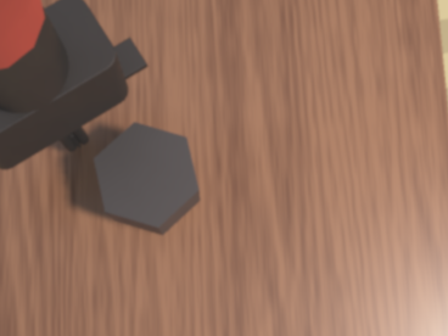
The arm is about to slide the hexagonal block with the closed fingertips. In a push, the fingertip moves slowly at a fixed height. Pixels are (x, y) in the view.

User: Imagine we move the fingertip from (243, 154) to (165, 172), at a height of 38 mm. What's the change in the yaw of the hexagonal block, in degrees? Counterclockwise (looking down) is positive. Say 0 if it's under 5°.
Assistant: 0
